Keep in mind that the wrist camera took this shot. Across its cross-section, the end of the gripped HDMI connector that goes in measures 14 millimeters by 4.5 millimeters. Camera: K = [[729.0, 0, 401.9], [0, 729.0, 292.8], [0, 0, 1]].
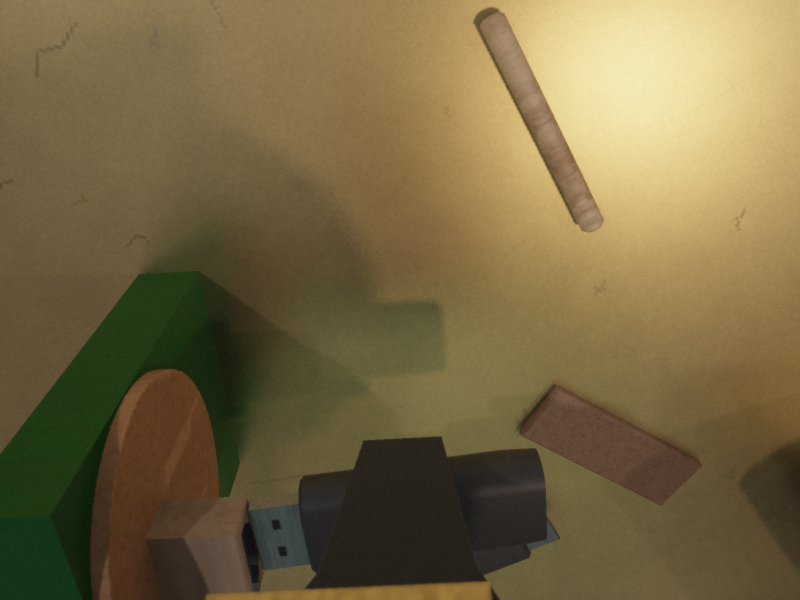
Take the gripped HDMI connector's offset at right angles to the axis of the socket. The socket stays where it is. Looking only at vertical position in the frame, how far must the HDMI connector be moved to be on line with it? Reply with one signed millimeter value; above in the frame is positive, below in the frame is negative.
-4 mm

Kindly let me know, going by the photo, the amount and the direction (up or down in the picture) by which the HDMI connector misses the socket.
Up, 4 mm

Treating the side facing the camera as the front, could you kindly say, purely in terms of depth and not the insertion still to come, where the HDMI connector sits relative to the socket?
Behind it

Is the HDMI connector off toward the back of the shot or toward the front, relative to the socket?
Toward the back

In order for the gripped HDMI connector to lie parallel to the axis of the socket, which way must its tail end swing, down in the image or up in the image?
down

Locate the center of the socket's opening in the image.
(251, 555)

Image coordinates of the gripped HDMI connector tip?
(256, 532)

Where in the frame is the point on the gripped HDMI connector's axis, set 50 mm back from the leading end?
(536, 494)

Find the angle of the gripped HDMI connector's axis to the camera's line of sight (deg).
78°

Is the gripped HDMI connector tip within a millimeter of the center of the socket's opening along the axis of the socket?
yes

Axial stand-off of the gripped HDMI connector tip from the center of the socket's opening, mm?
1 mm

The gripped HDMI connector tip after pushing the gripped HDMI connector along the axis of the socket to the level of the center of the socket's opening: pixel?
(253, 532)

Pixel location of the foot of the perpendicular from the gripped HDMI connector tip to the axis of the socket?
(254, 555)

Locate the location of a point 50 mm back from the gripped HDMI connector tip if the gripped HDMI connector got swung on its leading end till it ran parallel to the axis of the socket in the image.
(541, 520)
